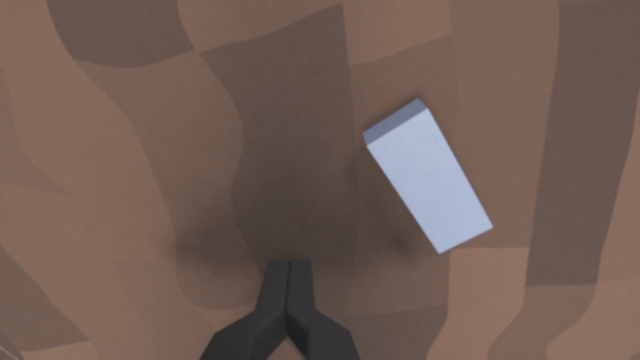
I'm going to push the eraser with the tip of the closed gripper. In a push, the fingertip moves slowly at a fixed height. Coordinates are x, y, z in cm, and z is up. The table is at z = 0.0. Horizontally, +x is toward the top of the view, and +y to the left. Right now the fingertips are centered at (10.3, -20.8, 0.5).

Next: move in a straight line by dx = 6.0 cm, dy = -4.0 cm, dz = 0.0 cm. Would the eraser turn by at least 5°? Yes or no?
Yes
